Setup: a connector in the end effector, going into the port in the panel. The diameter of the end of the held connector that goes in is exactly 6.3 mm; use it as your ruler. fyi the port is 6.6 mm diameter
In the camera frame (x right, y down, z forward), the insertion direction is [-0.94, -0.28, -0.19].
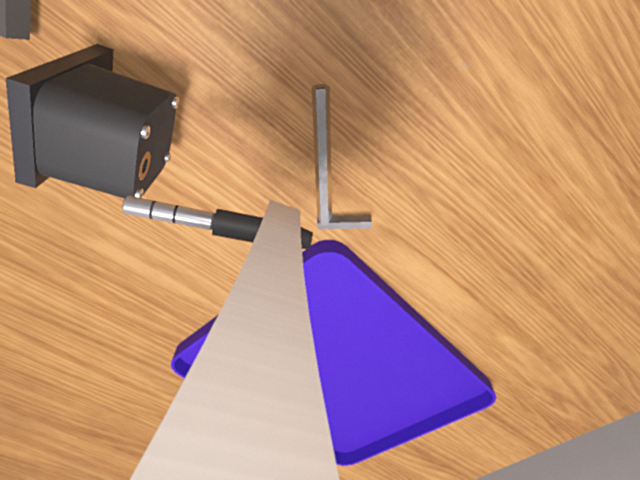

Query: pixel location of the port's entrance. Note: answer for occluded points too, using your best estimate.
(144, 165)
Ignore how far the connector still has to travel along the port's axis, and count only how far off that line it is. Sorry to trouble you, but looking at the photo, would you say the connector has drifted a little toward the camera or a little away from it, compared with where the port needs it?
toward
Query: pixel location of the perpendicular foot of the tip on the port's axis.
(160, 170)
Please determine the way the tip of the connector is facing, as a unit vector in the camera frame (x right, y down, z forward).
[-0.97, -0.19, -0.15]
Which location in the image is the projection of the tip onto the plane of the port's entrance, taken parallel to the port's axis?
(104, 198)
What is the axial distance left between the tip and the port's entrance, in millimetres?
6.4 mm
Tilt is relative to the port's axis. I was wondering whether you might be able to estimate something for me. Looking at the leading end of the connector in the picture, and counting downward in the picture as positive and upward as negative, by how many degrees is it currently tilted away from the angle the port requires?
+5°
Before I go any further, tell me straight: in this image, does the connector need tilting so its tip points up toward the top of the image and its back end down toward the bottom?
Yes
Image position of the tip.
(124, 204)
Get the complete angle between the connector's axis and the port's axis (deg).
6°
